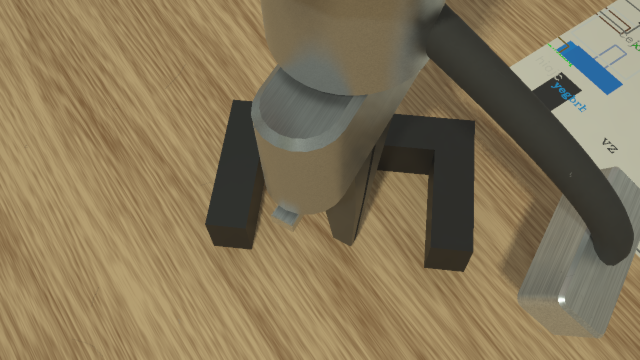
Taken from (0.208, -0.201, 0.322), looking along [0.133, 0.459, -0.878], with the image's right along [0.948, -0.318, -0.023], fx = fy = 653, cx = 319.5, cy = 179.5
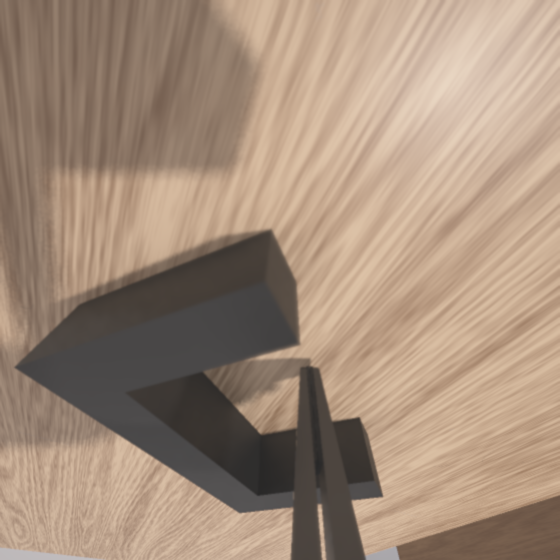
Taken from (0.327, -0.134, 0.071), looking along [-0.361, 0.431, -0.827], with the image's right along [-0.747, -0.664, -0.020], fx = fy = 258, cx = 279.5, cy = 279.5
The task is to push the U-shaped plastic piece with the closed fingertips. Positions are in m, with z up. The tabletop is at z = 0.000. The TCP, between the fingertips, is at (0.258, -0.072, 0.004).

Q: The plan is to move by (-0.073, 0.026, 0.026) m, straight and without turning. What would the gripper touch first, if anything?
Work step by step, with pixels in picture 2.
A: Path of the gripper's tip: (308, 373) to (380, 510)
Height above the table: 0.004 m to 0.030 m
After 0.044 m, a finger hits the U-shaped plastic piece at (363, 482).
Answer: The U-shaped plastic piece
